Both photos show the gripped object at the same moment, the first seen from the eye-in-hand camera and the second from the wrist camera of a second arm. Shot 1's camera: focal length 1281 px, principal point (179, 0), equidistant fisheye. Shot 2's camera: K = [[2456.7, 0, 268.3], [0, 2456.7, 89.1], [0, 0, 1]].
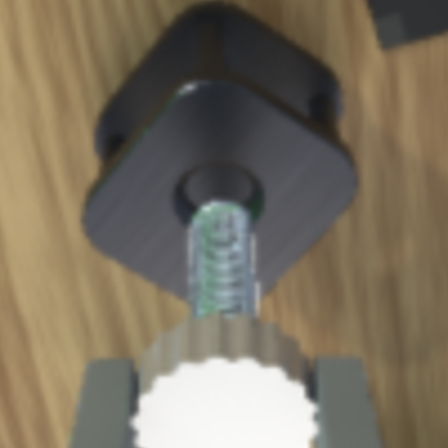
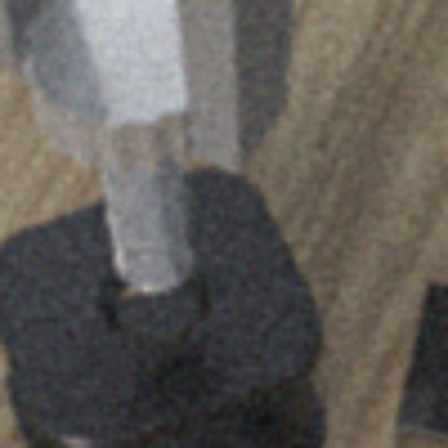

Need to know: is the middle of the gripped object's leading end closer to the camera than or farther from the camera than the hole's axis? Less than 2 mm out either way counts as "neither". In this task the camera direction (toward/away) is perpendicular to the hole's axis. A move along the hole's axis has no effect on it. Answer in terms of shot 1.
neither

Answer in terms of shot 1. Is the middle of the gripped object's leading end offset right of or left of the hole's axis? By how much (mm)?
0.6 mm right
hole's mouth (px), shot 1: (218, 199)
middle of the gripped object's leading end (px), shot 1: (222, 225)
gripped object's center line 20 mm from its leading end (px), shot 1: (223, 304)
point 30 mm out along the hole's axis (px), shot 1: (219, 315)
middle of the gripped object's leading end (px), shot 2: (155, 262)
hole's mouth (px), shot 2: (155, 294)
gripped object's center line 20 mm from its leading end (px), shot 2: (143, 173)
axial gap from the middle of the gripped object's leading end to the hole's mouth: 7.7 mm
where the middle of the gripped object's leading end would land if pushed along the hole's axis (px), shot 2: (159, 294)
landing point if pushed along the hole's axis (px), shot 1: (222, 198)
